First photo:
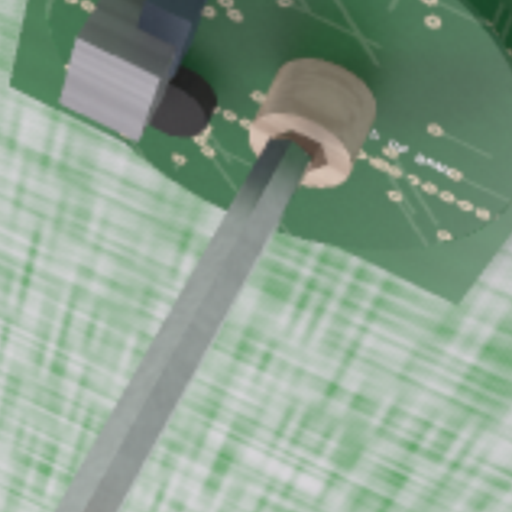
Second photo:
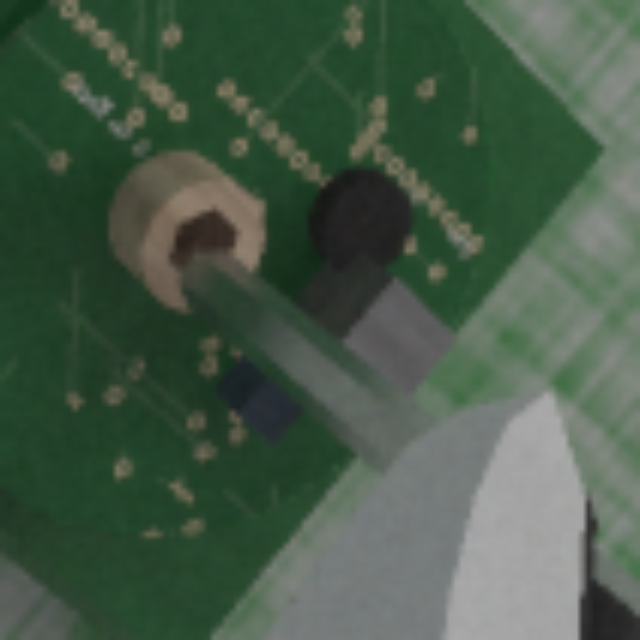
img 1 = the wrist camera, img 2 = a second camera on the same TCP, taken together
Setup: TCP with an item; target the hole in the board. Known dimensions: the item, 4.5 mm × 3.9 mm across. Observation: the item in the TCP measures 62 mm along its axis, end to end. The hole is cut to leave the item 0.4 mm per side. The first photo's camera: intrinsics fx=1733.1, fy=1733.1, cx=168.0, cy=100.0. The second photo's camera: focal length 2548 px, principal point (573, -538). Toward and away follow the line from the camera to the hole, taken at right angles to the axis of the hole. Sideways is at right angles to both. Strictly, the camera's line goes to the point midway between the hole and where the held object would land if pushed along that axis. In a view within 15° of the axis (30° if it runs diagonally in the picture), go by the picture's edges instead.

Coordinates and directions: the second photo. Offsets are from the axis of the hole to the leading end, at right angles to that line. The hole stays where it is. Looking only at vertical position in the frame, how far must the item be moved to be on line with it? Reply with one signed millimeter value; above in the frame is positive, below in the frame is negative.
+1 mm

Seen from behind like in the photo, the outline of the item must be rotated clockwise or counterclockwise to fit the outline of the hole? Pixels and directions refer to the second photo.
counterclockwise

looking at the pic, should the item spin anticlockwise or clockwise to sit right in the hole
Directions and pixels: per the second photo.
anticlockwise

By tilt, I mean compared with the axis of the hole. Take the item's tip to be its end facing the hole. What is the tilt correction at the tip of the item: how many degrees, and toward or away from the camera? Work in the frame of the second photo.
3° away from the camera

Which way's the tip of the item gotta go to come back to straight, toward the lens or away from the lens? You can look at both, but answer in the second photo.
Away
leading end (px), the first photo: (289, 153)
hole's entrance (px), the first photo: (299, 151)
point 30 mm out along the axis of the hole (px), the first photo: (156, 447)
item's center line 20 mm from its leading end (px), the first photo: (183, 341)
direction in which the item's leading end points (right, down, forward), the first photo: [0.45, -0.71, 0.54]
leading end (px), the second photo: (204, 276)
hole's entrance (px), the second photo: (204, 245)
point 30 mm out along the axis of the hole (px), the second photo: (400, 420)
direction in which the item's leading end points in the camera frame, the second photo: [-0.56, -0.11, 0.82]
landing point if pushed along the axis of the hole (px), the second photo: (195, 267)
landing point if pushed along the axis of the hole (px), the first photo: (296, 138)
